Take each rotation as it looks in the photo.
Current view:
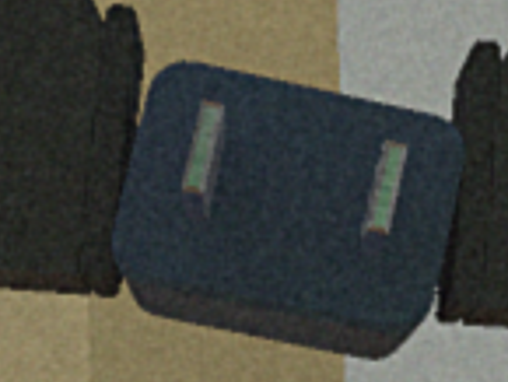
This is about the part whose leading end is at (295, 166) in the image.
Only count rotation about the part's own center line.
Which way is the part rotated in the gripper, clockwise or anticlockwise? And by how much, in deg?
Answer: clockwise, 7°
